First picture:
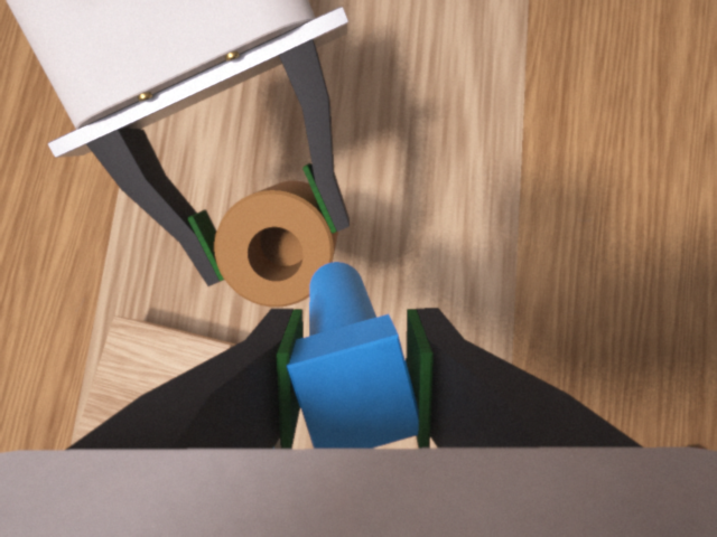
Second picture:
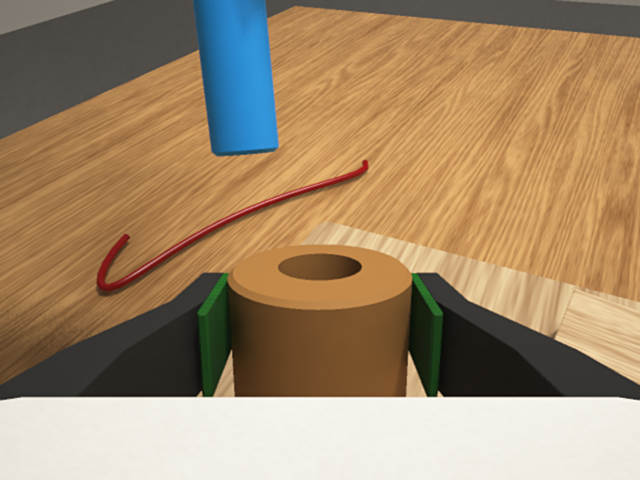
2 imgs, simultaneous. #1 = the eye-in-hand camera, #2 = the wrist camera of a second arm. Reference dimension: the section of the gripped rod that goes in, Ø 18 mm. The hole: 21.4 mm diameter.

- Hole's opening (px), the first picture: (275, 254)
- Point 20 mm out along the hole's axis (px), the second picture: (319, 187)
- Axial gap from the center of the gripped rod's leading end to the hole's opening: 26.9 mm
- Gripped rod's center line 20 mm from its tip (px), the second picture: (237, 75)

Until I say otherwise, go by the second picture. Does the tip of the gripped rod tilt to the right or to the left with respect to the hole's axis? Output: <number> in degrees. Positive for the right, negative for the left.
4

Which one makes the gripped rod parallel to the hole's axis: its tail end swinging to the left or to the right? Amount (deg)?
4° right
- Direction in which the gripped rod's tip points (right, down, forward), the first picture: [-0.09, -0.22, 0.97]
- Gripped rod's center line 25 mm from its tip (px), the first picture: (340, 309)
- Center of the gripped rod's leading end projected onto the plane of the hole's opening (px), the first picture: (338, 270)
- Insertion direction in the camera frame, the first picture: [-0.01, -0.21, 0.98]

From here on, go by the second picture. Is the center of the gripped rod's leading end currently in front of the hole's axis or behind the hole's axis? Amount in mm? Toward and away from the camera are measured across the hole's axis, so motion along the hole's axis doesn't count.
16.8 mm behind

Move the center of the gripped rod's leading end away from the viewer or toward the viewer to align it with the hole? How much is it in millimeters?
16.8 mm toward
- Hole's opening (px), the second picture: (319, 265)
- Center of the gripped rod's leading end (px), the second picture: (246, 153)
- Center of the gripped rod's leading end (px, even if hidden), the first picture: (336, 287)
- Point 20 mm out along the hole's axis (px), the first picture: (266, 265)

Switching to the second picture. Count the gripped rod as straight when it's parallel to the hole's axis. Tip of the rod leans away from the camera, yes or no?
No

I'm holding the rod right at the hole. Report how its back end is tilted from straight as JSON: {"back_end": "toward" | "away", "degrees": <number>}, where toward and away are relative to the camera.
{"back_end": "away", "degrees": 3}
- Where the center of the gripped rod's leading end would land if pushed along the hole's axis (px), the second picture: (250, 249)

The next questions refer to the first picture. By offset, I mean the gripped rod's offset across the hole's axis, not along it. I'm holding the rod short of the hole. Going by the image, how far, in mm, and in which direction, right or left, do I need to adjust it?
24.2 mm, left

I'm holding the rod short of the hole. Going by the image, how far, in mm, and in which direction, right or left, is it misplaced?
24.2 mm, right

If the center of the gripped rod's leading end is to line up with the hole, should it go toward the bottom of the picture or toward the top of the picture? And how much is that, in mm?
6.2 mm up

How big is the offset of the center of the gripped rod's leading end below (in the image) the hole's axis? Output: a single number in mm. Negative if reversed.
6.2
